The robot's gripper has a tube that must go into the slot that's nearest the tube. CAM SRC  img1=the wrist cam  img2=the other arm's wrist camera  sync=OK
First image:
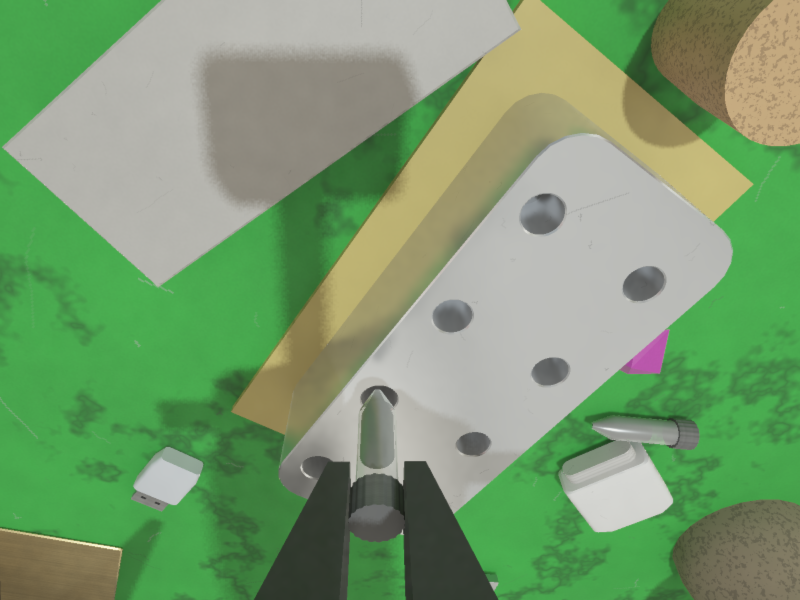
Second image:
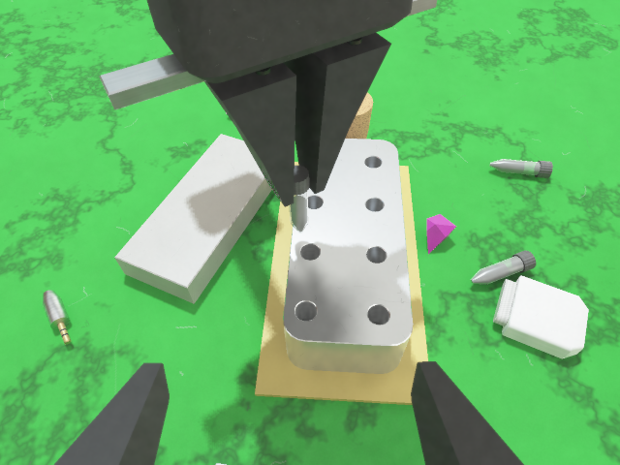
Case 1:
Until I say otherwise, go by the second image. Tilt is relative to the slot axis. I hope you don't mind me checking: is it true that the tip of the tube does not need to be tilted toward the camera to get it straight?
Yes

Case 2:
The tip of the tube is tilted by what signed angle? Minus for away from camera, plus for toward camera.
+2°

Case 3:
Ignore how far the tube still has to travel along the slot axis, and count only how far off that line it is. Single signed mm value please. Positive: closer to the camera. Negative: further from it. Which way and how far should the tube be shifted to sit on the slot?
8.1

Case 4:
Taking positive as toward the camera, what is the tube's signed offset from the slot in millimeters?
-8.1 mm

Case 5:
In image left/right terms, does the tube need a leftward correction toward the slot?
No

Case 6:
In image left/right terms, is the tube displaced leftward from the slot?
Yes
